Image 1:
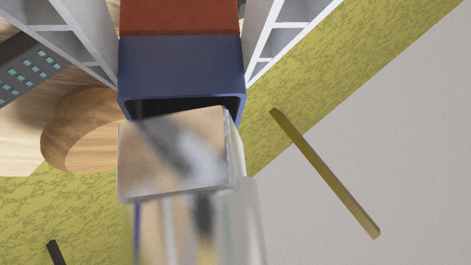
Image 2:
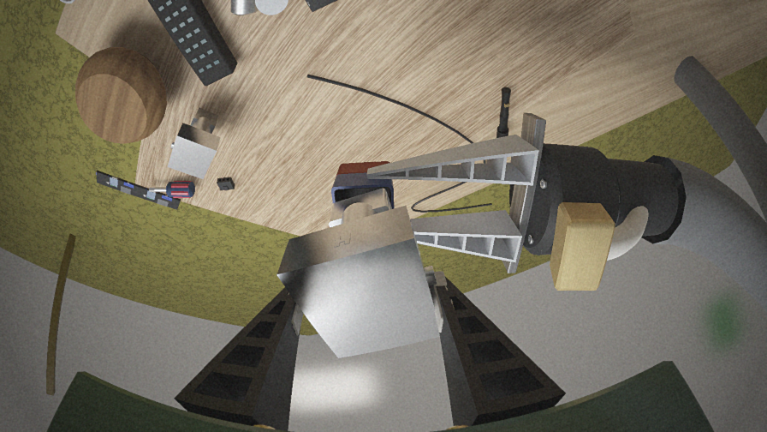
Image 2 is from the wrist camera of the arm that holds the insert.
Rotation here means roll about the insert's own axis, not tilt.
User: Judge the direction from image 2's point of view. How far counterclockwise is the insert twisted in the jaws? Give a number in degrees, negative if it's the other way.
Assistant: +15.6
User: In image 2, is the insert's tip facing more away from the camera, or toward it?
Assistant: Away
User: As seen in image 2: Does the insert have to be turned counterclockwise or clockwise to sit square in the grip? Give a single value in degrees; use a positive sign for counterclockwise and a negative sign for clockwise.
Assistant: -15.6
